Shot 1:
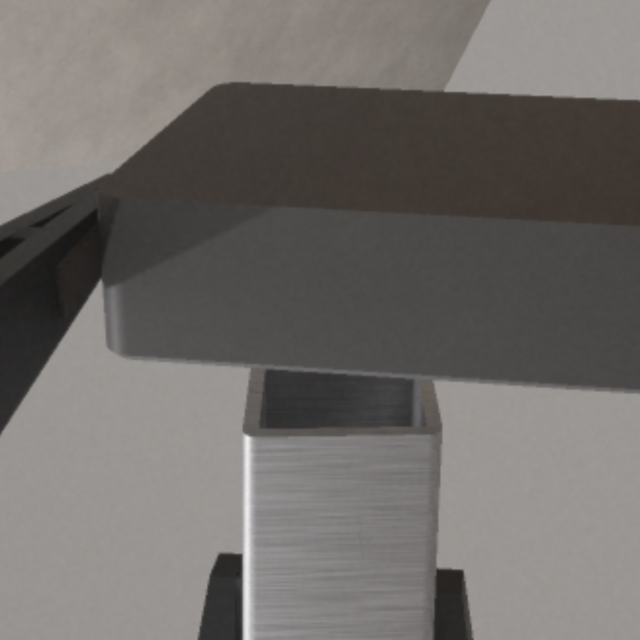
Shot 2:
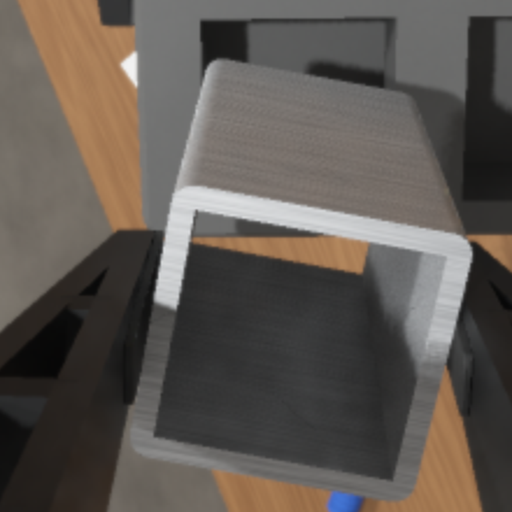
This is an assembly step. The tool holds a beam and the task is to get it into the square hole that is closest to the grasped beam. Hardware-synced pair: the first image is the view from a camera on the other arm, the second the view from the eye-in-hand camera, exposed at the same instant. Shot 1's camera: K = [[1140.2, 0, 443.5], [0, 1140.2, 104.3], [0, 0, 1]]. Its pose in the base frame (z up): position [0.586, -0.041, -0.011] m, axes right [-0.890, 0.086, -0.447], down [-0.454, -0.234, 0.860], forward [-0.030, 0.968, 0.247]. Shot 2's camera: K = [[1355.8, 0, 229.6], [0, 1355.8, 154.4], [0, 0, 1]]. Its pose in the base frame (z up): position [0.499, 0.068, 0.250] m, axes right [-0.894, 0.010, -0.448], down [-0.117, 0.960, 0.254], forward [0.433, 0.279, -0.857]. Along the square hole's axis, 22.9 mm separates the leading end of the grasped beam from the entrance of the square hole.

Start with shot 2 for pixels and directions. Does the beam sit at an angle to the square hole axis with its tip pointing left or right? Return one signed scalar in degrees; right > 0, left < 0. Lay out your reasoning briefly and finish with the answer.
Tip at x=293, y=176
50 mm back along its center line: x=295, y=312
If it were straight, that would be at x=303, y=327
The difference has a component of 6.2 px left
At about 9.3 px/mm, that's 6.2 / 9.3 = 0.7 mm
Its back end leans asin(0.7 / 50) = 1° that way, so its tip points right
Final answer: 1
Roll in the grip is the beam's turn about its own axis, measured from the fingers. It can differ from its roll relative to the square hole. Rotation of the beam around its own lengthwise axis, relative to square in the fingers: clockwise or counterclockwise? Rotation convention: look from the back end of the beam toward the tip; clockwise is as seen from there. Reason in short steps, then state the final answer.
Across its tip, its midline runs from x=190, y=157 to x=396, y=195
Square in the fingers, that would run from x=188, y=173 to x=399, y=179
So it's rolled about 9° clockwise
Final answer: clockwise
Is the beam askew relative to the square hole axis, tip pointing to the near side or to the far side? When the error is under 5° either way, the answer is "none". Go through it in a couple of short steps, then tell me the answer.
If it were straight, the beam would be seen about 19° from end-on
It's seen about 17° from end-on
Its back end leans 19 - 17 = 2° to the near side, so its tip points to the far side
Final answer: none
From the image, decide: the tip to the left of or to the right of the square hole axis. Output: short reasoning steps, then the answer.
Tip at x=293, y=176, square hole at x=298, y=112
Gap along the axis ≈ 22.9 mm
Pushed straight in, it lands at x=290, y=129
Its miss has a component of 9.0 px left
Scale that way ≈ 6.31 px/mm
Offset = 9.0 / 6.31 = 1.4 mm
Final answer: left
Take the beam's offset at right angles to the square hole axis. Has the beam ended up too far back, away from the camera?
Yes
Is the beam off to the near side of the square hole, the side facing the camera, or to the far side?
far
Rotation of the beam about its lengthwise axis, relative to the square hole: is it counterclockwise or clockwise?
clockwise
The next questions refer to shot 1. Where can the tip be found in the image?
x=342, y=387
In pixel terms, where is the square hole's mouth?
x=346, y=263
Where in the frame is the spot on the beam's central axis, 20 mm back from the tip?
x=339, y=498
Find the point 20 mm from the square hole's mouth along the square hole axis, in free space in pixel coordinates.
x=346, y=380
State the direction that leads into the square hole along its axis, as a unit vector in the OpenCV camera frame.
[0.02, -0.96, -0.27]
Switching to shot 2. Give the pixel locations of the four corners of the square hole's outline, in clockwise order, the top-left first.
x=200, y=19, x=396, y=17, x=392, y=202, x=204, y=203
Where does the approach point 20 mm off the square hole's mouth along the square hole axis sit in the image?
x=301, y=151
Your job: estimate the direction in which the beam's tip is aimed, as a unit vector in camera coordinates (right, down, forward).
[0.04, -0.28, 0.96]
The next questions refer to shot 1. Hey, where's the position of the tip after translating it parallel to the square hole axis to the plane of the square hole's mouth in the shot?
x=341, y=255
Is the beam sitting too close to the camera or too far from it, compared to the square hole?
Too far
